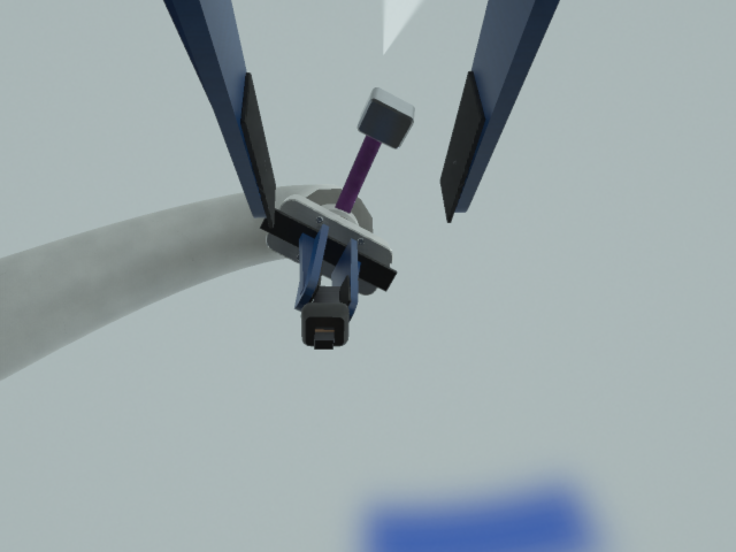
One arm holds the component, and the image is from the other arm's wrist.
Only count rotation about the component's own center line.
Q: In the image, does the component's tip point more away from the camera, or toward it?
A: Toward

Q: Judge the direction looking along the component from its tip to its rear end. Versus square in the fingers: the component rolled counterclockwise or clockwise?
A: Counterclockwise
